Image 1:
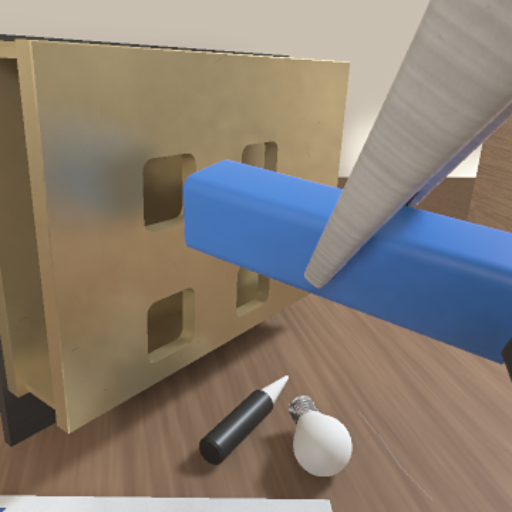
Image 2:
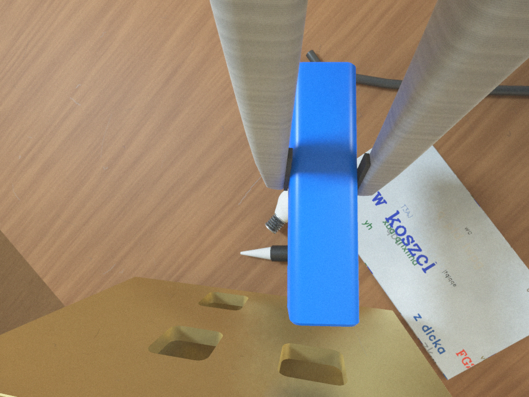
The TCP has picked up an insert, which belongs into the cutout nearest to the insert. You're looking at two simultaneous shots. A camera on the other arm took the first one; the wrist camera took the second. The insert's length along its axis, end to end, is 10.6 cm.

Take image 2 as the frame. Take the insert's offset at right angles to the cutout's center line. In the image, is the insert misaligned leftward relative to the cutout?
No
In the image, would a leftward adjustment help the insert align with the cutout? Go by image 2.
Yes
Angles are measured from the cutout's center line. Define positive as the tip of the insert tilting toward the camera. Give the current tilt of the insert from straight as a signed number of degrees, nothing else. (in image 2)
4.5
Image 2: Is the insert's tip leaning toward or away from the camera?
It's leaning toward the camera.
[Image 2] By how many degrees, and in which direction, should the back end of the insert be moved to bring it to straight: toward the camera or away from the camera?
4.5°, toward the camera
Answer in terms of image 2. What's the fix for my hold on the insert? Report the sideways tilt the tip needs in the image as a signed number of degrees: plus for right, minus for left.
-4.5°
